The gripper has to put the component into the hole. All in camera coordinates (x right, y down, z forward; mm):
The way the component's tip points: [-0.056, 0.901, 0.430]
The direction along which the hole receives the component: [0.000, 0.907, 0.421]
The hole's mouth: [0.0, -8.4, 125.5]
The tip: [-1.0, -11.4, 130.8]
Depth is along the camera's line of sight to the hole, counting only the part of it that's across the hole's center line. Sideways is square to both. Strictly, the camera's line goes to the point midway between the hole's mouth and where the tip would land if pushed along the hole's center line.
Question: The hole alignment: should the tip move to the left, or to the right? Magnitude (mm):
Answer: 0.9 mm right

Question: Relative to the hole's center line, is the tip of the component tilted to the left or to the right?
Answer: left

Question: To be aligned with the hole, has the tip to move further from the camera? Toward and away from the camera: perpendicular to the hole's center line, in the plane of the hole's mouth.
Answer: no

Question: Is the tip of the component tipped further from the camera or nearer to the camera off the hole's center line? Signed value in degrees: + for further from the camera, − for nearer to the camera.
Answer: 1
